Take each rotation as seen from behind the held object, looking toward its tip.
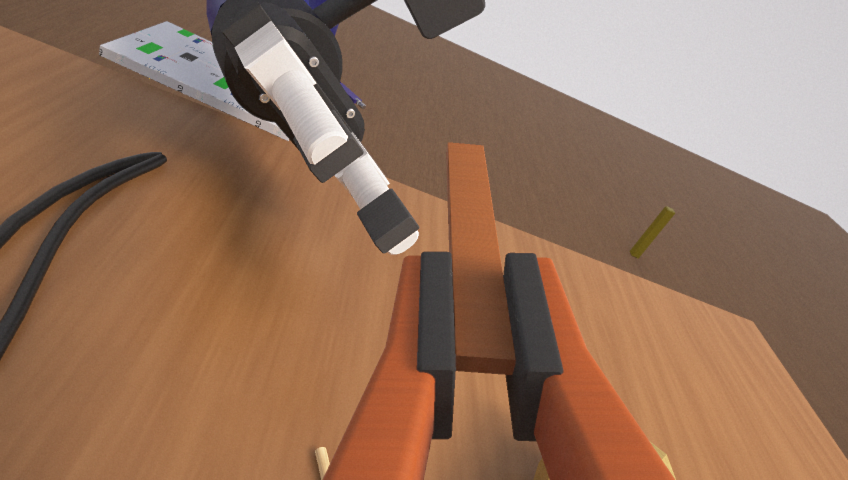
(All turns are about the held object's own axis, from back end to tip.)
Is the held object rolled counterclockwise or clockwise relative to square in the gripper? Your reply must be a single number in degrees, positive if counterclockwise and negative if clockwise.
-5
